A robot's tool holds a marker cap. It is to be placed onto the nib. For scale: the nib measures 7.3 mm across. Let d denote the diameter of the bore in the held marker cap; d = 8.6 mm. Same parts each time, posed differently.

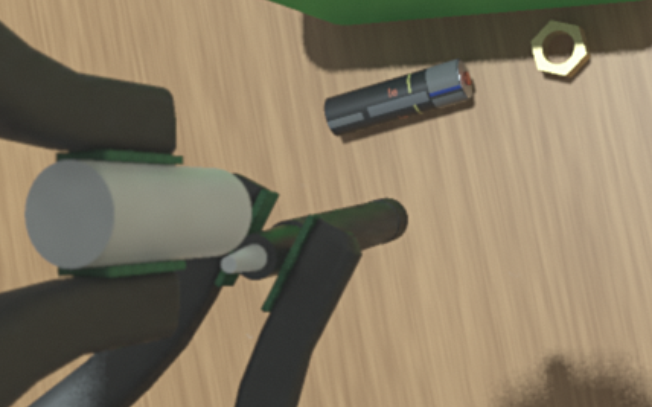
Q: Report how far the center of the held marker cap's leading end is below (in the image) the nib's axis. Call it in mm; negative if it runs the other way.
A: -7
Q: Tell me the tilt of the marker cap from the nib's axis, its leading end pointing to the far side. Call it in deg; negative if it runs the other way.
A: -5

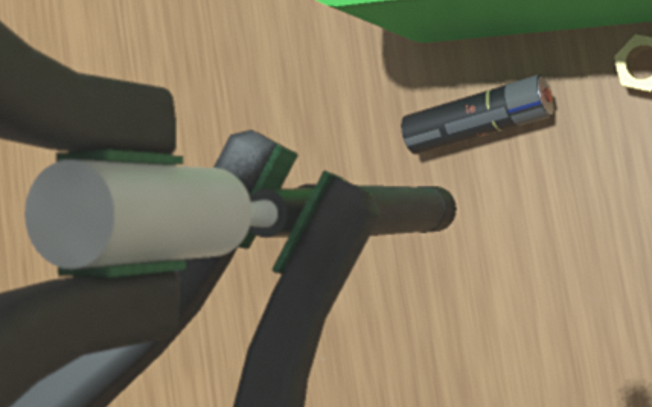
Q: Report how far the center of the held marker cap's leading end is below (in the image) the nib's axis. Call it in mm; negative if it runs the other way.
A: 0
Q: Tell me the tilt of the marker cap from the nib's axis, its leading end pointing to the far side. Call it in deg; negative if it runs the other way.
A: 0

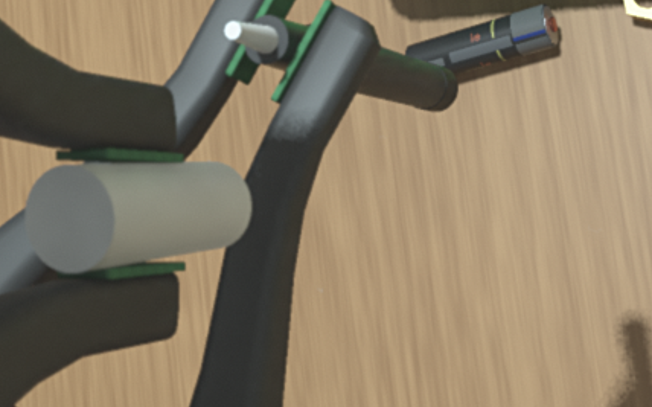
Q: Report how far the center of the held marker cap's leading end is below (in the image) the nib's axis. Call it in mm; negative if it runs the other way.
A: 22
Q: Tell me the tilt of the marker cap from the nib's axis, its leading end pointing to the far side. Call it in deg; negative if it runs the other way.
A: 0

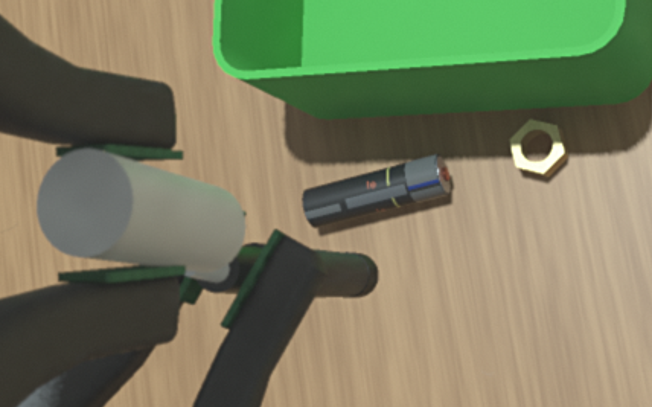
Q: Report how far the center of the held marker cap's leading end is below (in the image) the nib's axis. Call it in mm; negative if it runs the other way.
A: -5
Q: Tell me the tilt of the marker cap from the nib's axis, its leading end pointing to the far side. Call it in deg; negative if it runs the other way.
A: -1

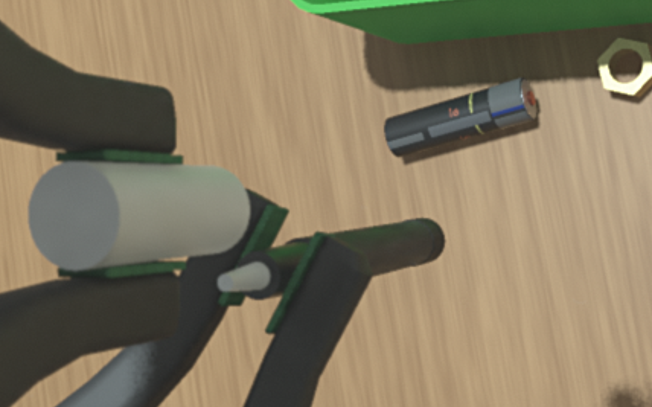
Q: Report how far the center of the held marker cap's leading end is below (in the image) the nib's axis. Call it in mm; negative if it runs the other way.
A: -9
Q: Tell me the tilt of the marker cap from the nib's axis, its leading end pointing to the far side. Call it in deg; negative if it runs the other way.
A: 1
